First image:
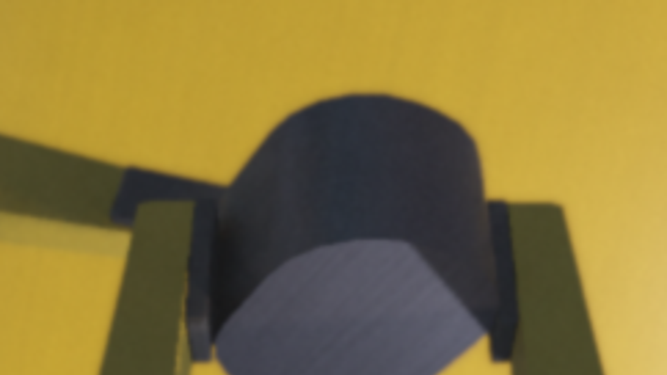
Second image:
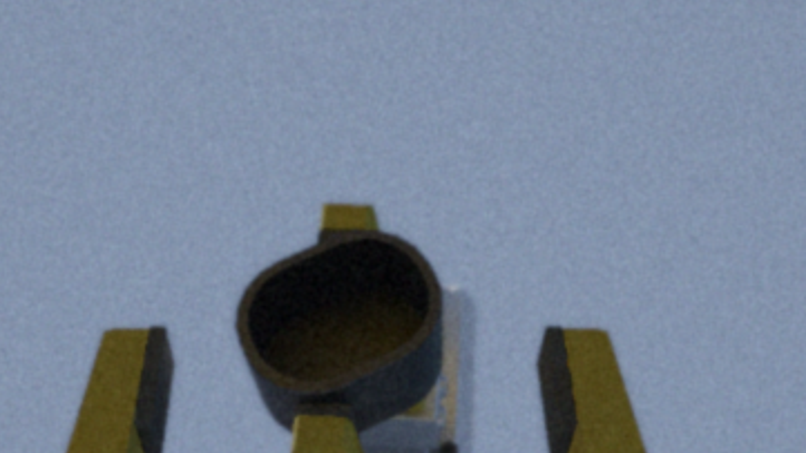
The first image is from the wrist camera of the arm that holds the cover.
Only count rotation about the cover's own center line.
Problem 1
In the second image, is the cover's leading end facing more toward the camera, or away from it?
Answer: toward

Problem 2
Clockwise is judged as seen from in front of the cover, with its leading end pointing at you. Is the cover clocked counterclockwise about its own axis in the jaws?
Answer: yes

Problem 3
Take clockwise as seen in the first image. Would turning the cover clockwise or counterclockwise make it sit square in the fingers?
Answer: counterclockwise

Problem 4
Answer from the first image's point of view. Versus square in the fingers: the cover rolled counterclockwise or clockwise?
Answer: clockwise
